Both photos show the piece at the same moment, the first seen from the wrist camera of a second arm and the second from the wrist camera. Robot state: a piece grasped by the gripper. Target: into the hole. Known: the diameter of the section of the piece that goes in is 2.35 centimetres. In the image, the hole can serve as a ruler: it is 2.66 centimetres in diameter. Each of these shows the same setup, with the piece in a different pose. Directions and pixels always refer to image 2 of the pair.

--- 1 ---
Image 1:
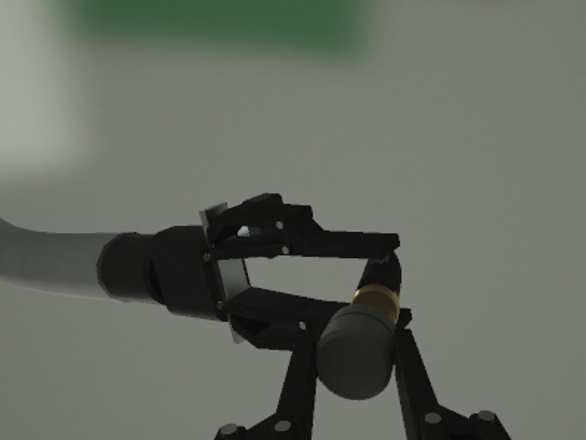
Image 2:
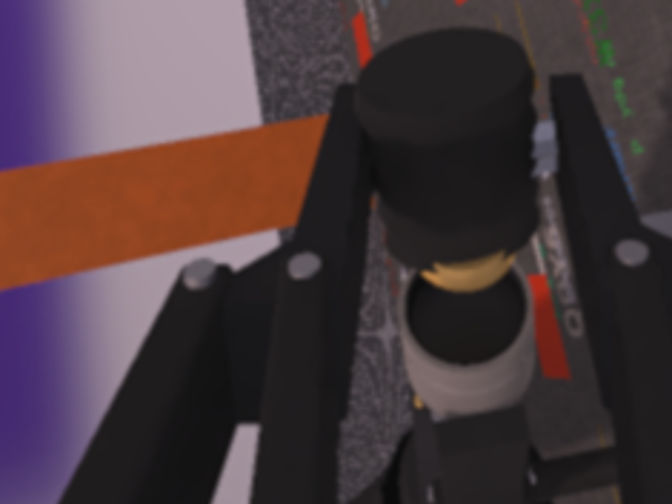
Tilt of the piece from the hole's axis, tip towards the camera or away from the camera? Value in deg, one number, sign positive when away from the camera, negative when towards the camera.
4.0
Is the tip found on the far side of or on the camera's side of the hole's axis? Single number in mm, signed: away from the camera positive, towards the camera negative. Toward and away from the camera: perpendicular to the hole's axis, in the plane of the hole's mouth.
1.2
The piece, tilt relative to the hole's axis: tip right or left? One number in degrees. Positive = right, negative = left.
1.5
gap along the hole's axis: 22.4 mm

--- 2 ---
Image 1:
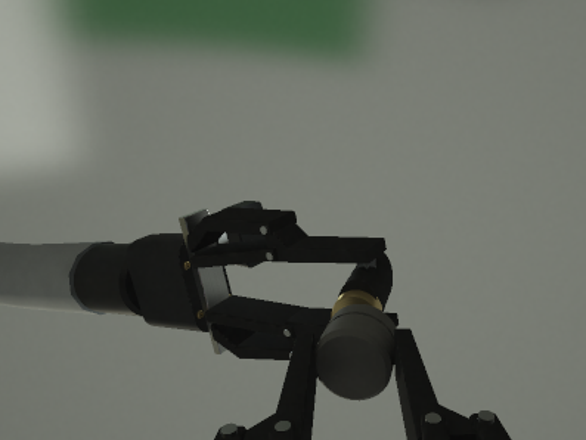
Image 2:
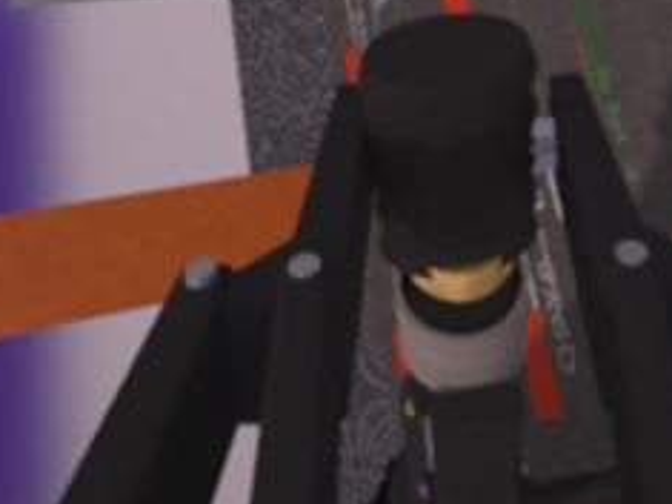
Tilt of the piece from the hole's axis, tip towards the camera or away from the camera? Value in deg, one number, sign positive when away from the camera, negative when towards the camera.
-0.4
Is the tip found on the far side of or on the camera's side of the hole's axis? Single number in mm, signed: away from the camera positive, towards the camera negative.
-7.6
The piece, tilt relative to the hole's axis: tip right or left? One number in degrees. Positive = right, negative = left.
0.5
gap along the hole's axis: 18.7 mm
